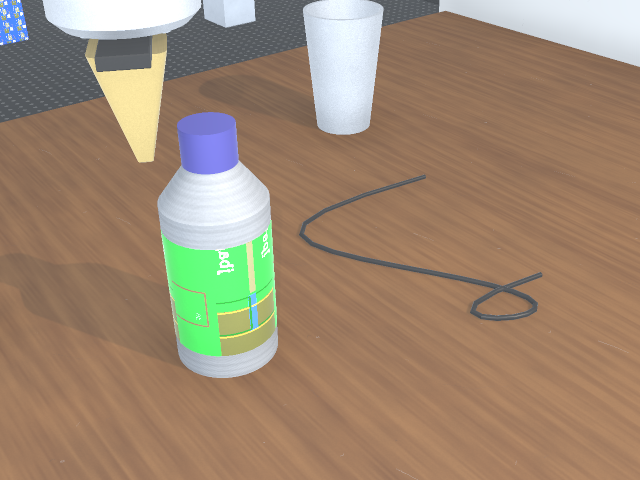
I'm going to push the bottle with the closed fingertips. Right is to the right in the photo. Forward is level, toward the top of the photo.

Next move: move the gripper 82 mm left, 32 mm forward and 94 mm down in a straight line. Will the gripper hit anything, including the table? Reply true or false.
false
